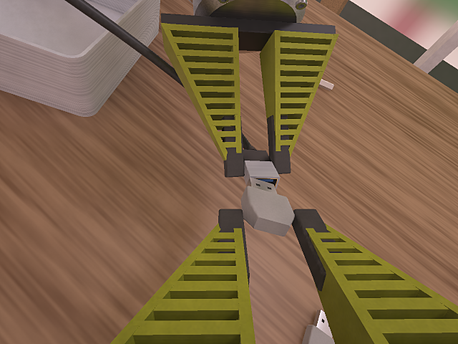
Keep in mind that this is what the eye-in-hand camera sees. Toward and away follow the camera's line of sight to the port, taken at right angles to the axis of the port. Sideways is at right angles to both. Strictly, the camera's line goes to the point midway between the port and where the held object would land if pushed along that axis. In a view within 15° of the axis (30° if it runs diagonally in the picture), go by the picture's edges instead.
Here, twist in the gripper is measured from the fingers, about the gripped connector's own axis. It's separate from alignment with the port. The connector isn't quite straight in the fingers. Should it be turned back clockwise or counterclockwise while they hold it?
It should be turned back counterclockwise, 18 degrees.
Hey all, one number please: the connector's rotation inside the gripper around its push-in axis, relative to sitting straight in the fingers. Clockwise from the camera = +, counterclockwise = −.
18°
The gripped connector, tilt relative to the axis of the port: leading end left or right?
right
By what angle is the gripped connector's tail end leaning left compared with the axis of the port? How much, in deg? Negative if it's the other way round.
3
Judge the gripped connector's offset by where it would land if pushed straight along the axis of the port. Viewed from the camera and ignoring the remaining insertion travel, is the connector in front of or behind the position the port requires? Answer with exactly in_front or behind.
in_front
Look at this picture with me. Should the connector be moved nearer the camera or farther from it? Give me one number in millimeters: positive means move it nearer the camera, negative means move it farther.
-1 mm
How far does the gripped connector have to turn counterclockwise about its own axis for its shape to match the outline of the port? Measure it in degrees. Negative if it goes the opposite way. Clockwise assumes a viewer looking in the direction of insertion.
12
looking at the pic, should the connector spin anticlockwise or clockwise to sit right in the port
anticlockwise
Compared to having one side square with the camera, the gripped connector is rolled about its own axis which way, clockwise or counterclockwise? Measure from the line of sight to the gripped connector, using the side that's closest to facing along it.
clockwise
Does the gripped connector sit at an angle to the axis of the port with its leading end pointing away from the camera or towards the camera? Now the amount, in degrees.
13° away
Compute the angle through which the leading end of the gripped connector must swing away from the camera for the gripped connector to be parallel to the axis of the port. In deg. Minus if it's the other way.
-13
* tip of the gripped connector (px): [260, 184]
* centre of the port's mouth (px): [263, 182]
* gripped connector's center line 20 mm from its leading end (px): [266, 209]
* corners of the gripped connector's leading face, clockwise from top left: [249, 176], [274, 184], [270, 192], [246, 185]
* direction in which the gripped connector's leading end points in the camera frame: [-0.01, -0.43, 0.90]
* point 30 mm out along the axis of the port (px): [284, 234]
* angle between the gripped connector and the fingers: 0°
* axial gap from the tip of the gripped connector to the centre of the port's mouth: 1 mm
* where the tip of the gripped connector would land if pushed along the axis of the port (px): [259, 182]
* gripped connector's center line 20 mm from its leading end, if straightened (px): [272, 216]
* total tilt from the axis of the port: 13°
